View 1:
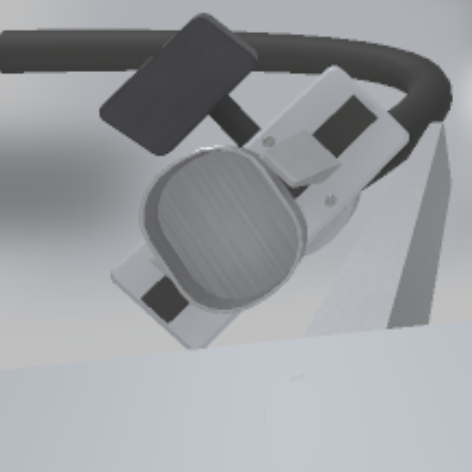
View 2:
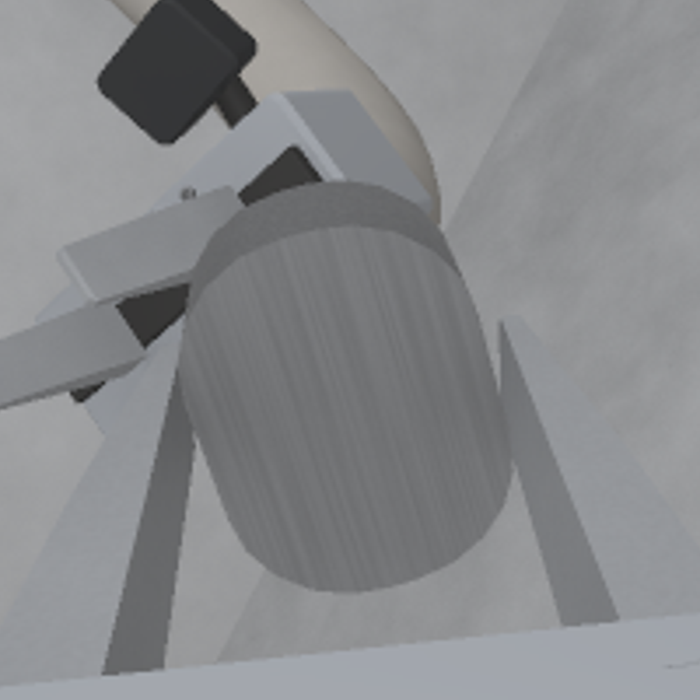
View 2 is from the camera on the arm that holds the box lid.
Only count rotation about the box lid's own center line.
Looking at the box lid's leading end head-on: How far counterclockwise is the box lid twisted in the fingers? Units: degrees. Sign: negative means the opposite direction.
-12
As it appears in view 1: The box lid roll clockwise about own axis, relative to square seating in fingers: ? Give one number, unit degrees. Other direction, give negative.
12
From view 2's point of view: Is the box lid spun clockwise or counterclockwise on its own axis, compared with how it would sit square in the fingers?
Counterclockwise
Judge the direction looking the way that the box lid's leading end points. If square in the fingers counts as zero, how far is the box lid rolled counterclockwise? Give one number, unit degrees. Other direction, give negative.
12
